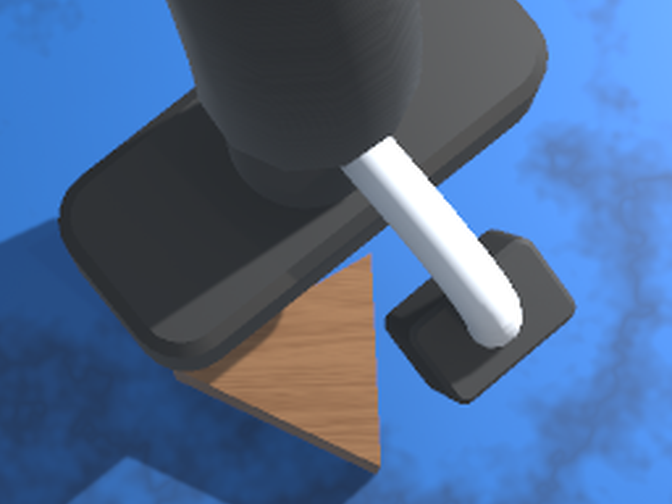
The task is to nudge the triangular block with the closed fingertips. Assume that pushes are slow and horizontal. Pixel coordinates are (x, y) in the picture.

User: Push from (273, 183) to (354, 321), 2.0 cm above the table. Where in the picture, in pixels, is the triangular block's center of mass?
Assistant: (307, 368)

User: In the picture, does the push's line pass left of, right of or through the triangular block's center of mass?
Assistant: Right of it

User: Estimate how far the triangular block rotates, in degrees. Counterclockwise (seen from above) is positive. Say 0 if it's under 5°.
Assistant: -28
